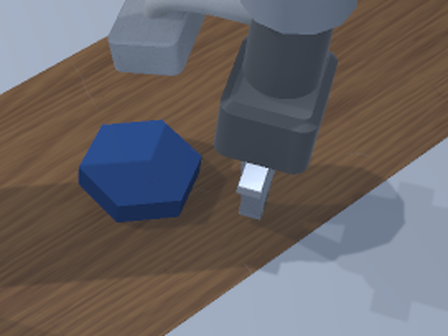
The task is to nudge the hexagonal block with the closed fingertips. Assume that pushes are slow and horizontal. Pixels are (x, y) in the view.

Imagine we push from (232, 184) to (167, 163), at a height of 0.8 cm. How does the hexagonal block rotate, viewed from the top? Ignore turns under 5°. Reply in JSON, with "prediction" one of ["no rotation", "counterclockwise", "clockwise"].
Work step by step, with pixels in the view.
In the view, it goes mostly left.
The center of mass is at (139, 169).
The push's line passes above the center of mass.
Pushing left, above the center of mass, turns it counterclockwise.
Answer: {"prediction": "counterclockwise"}
